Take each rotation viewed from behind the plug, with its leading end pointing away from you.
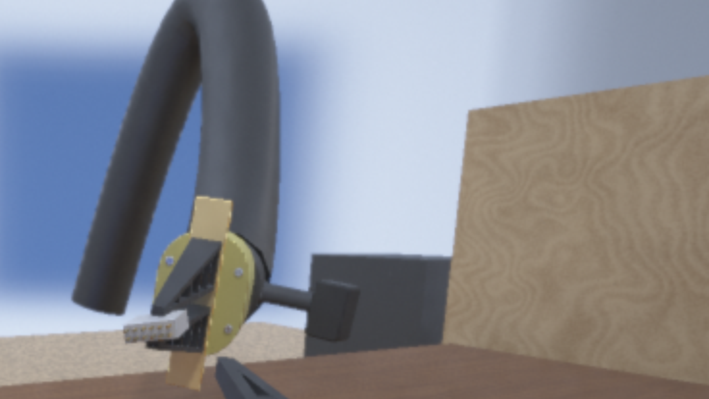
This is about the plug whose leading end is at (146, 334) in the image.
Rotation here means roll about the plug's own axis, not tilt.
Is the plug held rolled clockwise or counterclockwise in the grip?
Clockwise
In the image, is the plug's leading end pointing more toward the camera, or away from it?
Toward
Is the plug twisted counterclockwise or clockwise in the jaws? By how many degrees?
Clockwise, 17°
